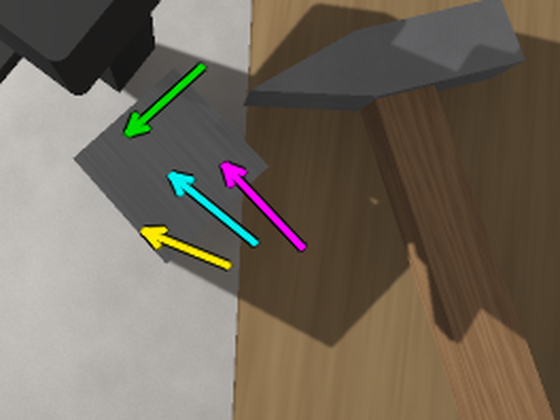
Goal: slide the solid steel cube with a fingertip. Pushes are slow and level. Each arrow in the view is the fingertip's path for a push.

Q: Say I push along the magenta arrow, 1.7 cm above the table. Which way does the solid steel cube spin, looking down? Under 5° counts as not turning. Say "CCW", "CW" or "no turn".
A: CCW
